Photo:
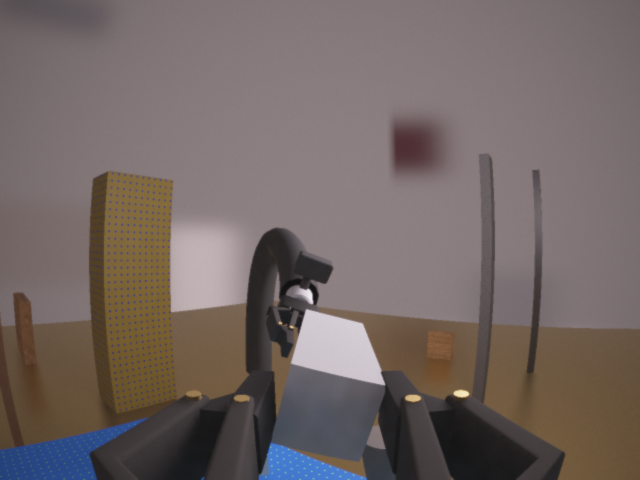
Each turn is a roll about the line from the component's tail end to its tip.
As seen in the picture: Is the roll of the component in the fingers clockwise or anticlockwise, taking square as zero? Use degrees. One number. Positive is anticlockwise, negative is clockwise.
-15

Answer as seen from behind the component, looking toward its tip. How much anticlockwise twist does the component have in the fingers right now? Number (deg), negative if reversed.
-15
